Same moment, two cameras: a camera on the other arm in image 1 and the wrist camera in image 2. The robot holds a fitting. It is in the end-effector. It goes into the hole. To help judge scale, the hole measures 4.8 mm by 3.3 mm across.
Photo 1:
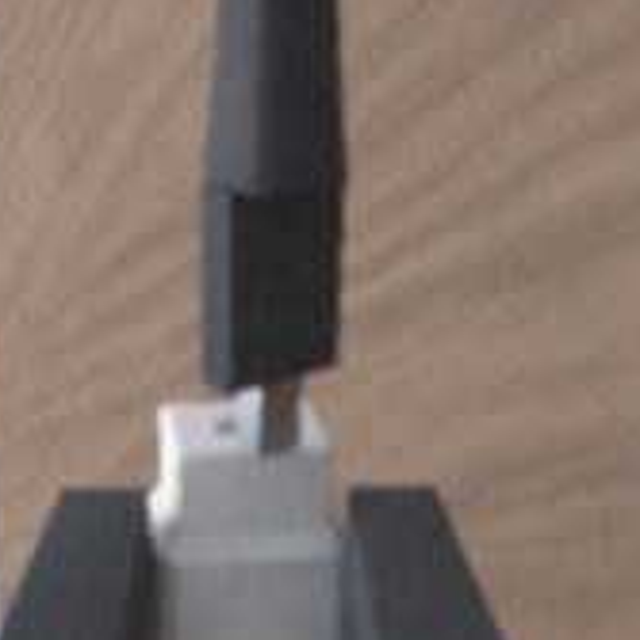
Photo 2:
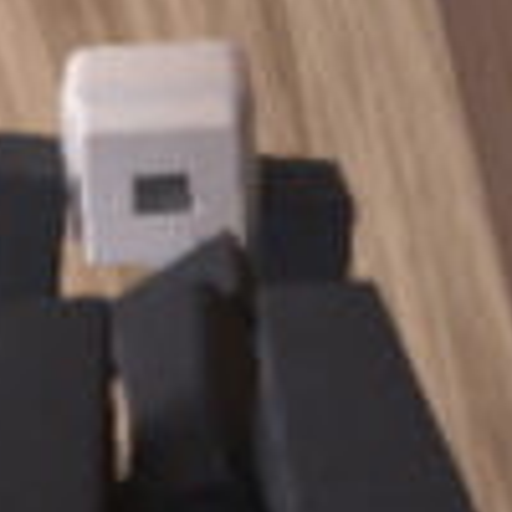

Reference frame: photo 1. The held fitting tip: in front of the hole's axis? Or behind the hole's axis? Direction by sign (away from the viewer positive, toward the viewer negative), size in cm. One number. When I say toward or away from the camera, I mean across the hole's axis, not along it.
-0.49
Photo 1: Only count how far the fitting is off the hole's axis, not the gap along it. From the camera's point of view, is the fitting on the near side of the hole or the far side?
The near side.
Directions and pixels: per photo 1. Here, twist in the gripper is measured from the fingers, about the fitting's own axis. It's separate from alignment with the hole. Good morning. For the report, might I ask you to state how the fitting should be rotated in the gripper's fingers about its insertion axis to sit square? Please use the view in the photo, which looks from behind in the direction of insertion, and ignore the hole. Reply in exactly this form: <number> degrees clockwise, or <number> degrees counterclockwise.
29 degrees clockwise
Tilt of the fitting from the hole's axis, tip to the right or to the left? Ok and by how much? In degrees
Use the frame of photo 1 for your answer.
0 deg
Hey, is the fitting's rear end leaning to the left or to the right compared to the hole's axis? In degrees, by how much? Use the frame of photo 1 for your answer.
0 deg
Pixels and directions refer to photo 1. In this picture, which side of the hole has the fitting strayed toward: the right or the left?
It has strayed toward the right.
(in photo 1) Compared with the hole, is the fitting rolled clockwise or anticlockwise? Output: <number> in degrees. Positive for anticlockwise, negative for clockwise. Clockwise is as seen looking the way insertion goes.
29
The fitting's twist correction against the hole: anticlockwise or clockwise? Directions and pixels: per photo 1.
The twist correction is clockwise.
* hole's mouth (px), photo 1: (246, 425)
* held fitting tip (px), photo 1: (269, 447)
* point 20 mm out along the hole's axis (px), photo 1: (249, 183)
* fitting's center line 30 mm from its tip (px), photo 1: (277, 60)
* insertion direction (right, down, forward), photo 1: [-0.01, 0.87, 0.50]
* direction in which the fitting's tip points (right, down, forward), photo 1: [-0.01, 0.87, 0.50]
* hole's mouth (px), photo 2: (163, 195)
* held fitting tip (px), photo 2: (180, 256)
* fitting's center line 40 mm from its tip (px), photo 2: (191, 444)
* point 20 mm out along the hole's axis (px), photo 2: (166, 273)
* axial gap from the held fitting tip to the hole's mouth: 0.02 cm
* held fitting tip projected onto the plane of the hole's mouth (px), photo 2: (180, 256)
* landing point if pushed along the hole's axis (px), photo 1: (269, 449)
